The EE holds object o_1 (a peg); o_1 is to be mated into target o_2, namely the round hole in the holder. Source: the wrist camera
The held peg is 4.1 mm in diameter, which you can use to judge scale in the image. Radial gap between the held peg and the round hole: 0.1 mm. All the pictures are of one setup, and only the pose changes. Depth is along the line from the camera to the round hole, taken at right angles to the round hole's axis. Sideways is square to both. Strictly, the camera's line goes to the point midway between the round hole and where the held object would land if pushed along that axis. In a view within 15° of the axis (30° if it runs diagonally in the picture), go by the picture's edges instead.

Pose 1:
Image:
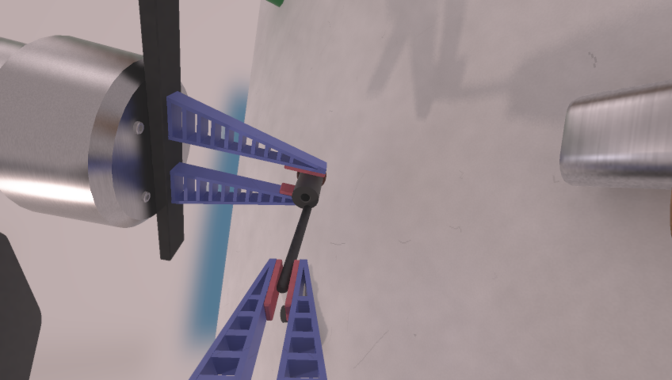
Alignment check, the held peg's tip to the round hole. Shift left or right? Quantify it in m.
Left, 0.0024 m
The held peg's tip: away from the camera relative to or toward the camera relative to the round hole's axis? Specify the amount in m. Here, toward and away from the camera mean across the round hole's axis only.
Away, 0.0050 m
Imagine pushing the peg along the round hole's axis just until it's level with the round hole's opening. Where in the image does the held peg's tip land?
(307, 207)

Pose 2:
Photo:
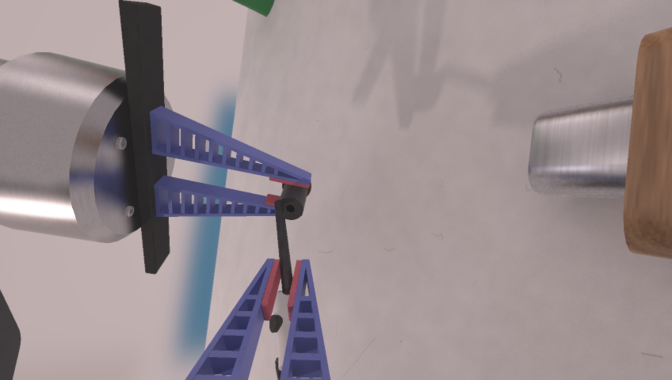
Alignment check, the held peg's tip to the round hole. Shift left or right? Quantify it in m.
Right, 0.0059 m
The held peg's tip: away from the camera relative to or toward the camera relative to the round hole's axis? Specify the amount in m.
Toward, 0.0021 m
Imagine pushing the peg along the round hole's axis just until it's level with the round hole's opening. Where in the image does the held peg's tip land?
(278, 201)

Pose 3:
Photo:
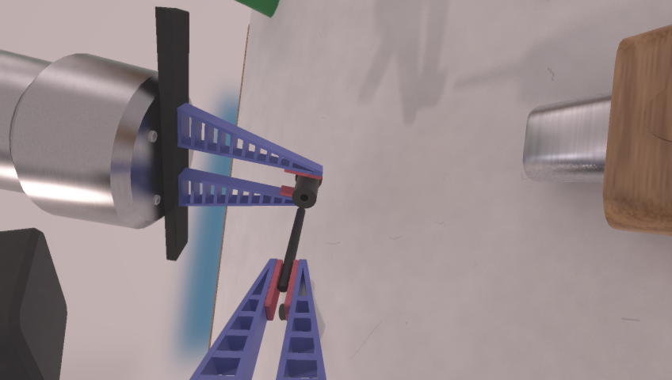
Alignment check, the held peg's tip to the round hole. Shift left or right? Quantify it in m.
0.0000 m
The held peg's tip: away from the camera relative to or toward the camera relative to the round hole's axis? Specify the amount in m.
0.0000 m
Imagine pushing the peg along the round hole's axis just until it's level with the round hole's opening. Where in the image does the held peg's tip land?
(304, 198)

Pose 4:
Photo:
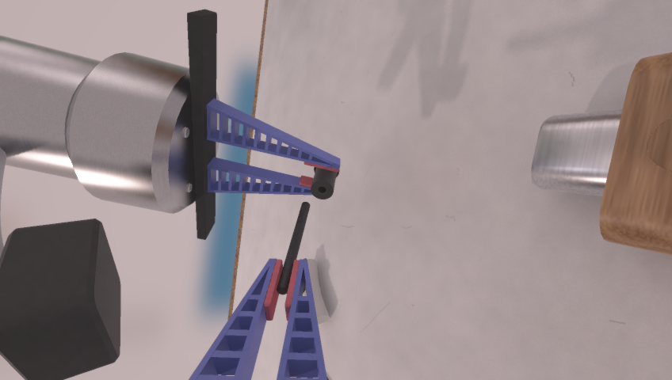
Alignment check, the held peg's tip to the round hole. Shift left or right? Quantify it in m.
Right, 0.0061 m
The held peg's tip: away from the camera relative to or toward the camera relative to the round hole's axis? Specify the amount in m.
Toward, 0.0062 m
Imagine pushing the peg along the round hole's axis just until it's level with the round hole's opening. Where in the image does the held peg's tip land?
(313, 178)

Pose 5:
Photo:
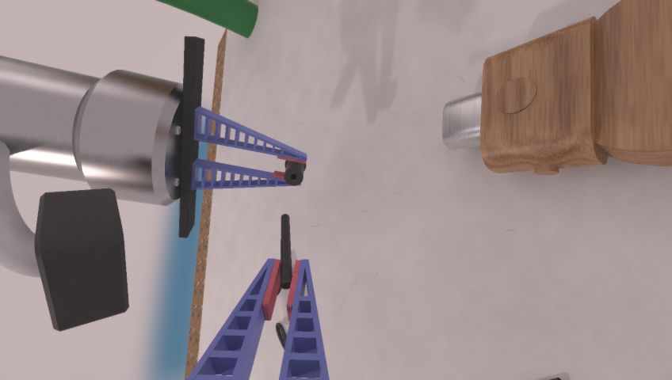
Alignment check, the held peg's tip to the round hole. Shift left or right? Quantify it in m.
Right, 0.0012 m
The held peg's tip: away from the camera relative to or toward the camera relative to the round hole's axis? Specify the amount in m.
Toward, 0.0043 m
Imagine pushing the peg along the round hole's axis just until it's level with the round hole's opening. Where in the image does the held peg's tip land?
(292, 171)

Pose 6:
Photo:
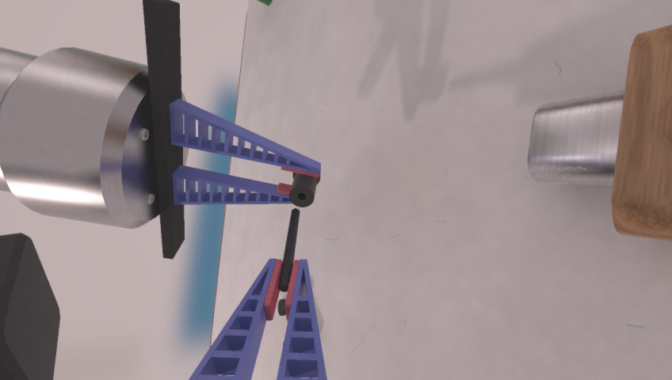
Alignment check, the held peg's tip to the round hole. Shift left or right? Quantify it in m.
Right, 0.0012 m
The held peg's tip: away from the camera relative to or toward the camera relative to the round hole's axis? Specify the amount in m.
Away, 0.0031 m
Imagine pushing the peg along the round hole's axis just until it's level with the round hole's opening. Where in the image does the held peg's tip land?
(298, 201)
